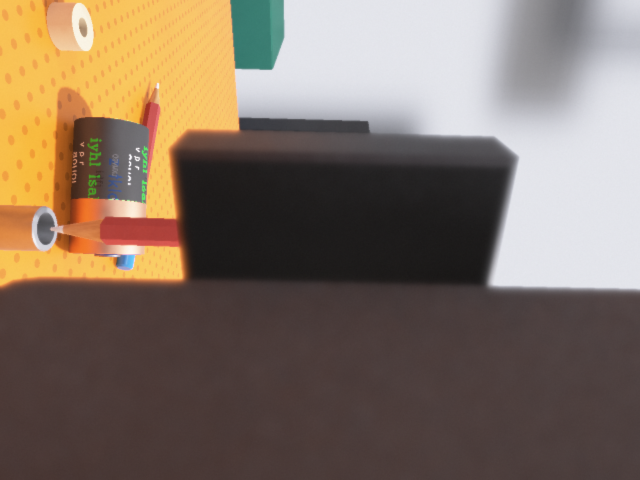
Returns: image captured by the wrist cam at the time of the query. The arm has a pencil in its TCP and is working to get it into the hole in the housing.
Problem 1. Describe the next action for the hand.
It's lined up and straight, so slide it straight in.
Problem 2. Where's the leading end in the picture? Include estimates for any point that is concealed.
(51, 229)
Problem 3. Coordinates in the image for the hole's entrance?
(46, 228)
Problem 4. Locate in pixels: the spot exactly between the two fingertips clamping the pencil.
(319, 229)
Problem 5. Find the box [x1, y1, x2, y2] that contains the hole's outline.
[36, 212, 54, 245]
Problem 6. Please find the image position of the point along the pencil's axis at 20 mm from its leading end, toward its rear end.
(110, 230)
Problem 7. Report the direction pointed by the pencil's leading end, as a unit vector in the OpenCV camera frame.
[-1.00, -0.03, 0.01]
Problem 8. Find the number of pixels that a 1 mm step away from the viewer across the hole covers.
1.7
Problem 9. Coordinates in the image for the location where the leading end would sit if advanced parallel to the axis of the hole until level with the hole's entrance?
(46, 228)
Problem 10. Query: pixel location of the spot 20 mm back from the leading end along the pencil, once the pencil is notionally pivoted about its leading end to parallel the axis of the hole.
(110, 230)
